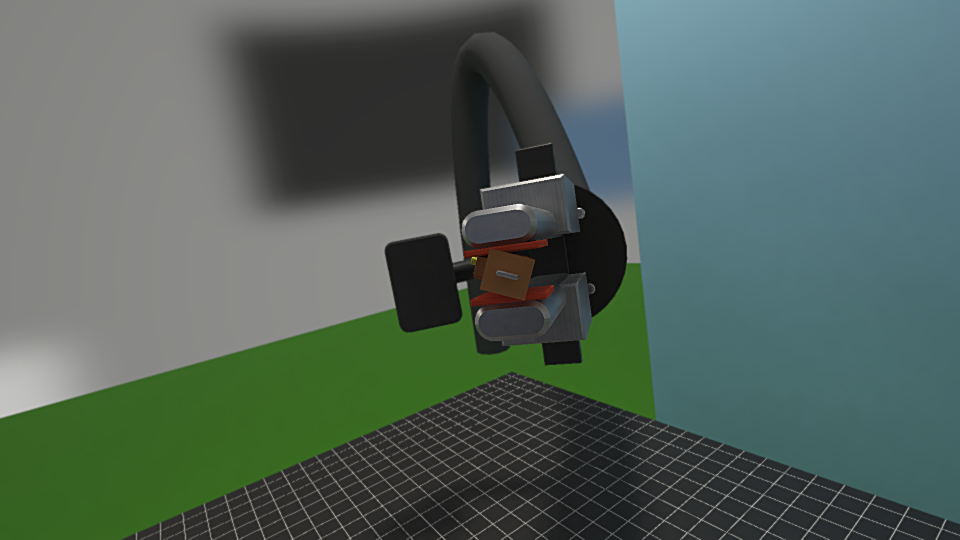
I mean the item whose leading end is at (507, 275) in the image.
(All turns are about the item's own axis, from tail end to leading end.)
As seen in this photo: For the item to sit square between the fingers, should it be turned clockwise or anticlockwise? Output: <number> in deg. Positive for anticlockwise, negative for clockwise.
22
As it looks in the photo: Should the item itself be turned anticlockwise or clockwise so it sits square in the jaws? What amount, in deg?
22° anticlockwise
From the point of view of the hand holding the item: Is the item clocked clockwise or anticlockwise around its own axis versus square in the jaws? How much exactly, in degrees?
22° anticlockwise
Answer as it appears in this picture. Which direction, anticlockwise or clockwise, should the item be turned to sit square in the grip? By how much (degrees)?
22° anticlockwise
